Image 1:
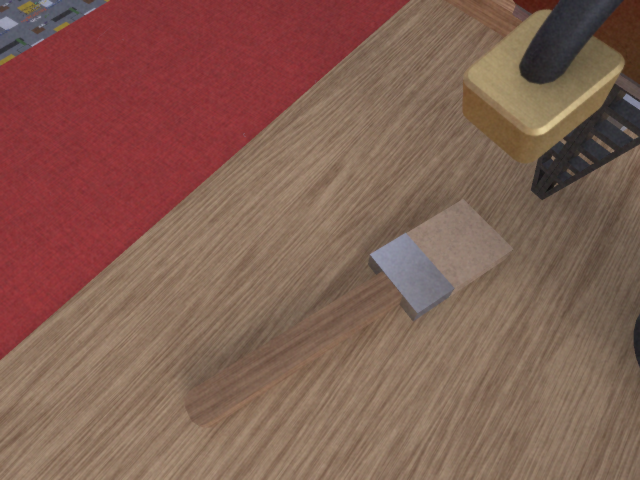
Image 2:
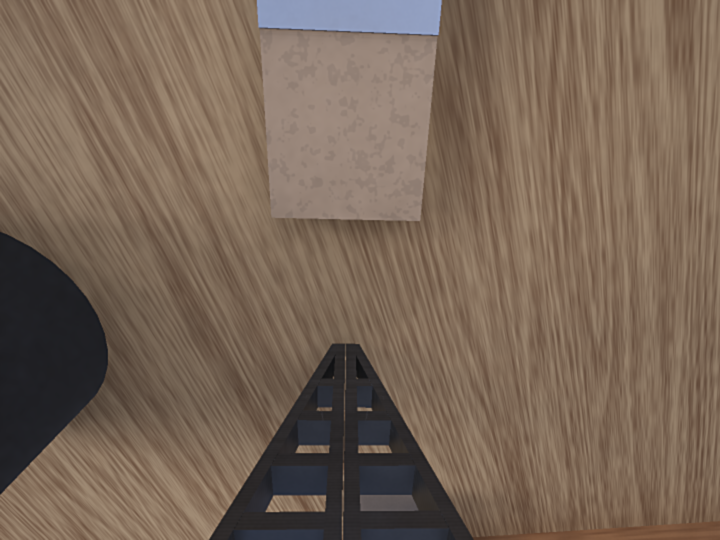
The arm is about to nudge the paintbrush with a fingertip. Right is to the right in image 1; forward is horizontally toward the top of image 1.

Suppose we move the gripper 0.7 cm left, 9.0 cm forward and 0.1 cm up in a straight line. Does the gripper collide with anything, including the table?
No
